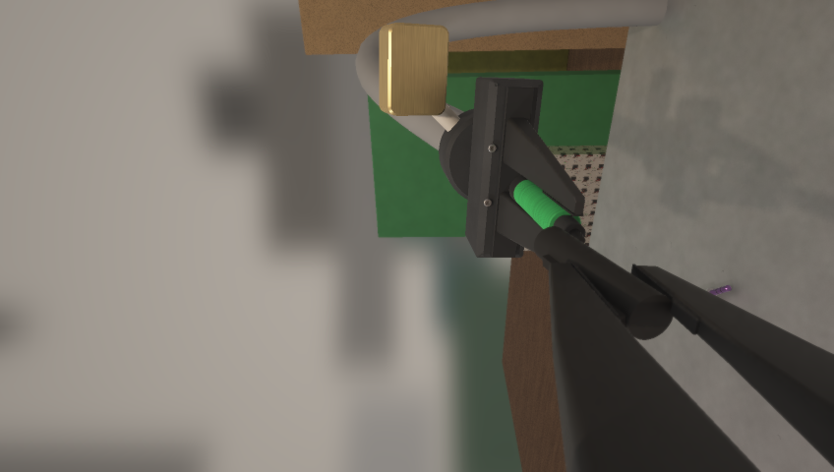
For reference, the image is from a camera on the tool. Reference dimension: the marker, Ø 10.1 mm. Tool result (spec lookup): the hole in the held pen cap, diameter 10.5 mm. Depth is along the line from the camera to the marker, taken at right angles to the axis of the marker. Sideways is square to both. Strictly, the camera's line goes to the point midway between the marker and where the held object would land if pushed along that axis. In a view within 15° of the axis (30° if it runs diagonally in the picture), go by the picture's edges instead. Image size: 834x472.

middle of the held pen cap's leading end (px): (550,243)
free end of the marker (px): (581,240)
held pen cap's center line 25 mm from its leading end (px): (585,269)
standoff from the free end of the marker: 1.1 mm
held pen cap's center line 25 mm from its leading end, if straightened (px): (575,269)
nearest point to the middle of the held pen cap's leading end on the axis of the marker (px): (582,241)

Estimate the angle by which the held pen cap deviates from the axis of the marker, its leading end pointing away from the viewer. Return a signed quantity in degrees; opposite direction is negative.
-6

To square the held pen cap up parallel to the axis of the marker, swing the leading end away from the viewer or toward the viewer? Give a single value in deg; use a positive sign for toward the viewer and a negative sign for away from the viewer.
-6

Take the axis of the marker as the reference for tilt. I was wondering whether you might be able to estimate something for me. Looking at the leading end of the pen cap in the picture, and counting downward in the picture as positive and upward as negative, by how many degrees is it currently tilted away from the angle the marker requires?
+6°

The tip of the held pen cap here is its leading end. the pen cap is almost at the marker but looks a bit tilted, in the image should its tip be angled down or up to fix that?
its tip should be angled up.

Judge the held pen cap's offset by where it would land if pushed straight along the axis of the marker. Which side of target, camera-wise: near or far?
Near.

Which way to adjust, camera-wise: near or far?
Far.
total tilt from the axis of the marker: 8 deg
